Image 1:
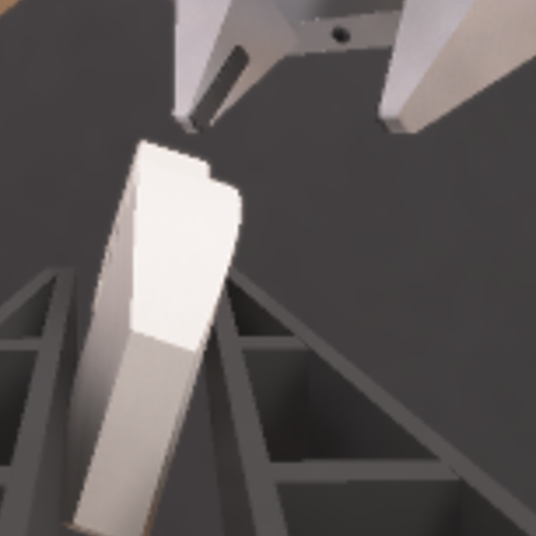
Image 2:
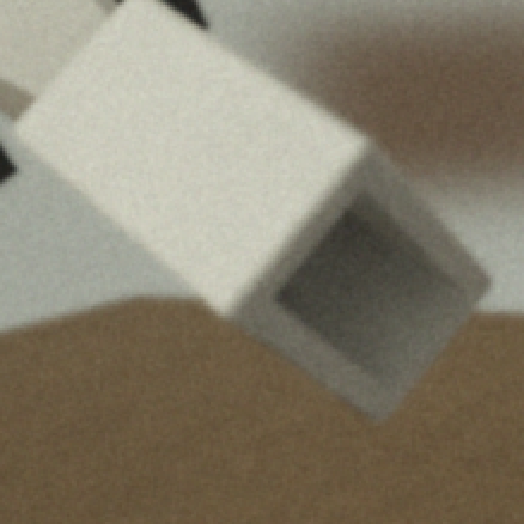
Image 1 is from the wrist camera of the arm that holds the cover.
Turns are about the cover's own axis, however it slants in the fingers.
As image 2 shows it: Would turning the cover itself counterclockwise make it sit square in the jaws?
no

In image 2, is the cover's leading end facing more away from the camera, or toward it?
toward
